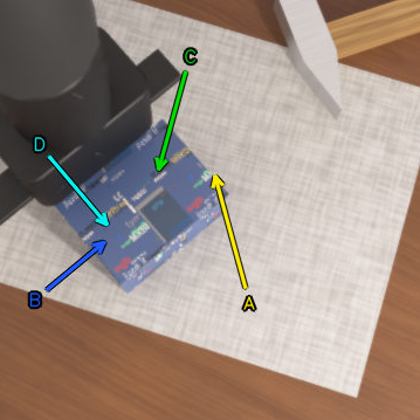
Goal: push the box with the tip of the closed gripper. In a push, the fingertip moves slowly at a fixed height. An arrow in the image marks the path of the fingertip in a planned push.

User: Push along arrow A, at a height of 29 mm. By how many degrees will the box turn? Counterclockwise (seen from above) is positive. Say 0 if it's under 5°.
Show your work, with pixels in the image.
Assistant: The push goes from (245, 287) to (215, 176).
In the image, it goes mostly up.
The center of mass is at (144, 209).
The push's line passes right of the center of mass.
Pushing up, right of the center of mass, turns it counterclockwise.
Answer: 29
